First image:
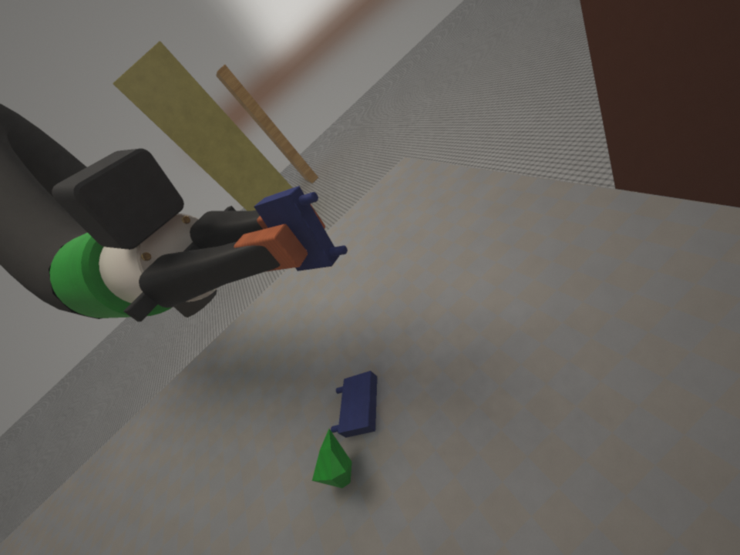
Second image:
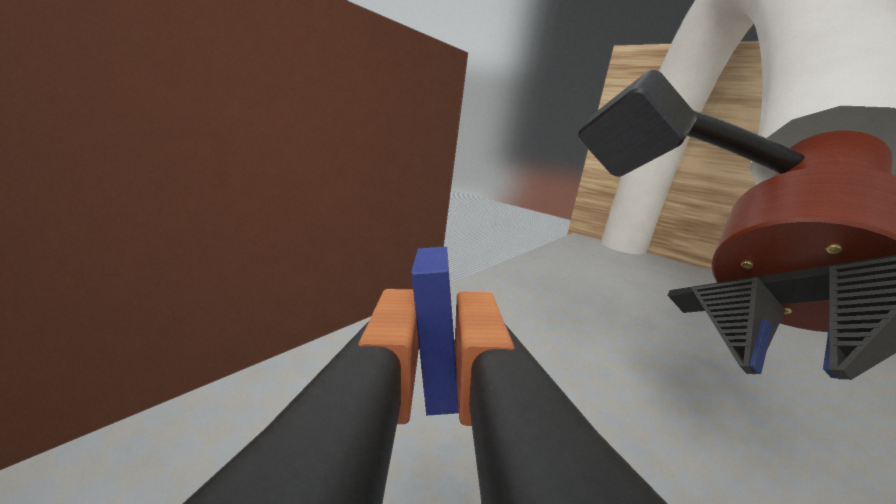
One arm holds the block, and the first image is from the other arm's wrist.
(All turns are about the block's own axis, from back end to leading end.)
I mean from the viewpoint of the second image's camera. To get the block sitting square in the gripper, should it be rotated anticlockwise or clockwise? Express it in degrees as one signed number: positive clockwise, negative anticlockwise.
6
